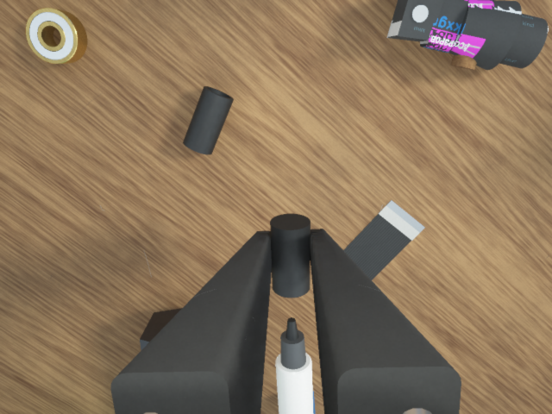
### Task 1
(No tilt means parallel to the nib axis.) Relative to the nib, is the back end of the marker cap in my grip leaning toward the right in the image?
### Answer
Yes

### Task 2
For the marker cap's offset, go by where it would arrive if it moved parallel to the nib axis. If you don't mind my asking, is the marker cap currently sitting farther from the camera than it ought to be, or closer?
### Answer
farther

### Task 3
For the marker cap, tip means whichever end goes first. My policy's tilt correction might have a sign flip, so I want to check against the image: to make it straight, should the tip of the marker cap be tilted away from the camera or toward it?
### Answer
The tip should be tilted toward the camera.

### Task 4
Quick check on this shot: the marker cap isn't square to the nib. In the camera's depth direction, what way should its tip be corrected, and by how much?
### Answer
Toward the camera, 2°
